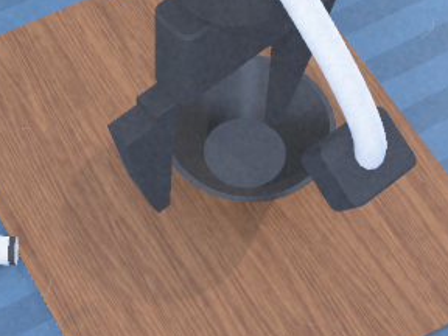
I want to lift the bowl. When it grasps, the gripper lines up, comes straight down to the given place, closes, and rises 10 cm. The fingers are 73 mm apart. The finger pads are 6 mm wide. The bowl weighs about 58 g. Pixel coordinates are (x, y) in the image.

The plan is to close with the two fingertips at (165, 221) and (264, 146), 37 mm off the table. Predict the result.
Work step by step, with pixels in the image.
Way in: clear.
Between the pads: nothing. They close 5 mm short of it.
Answer: The fingers miss it, and close on air.
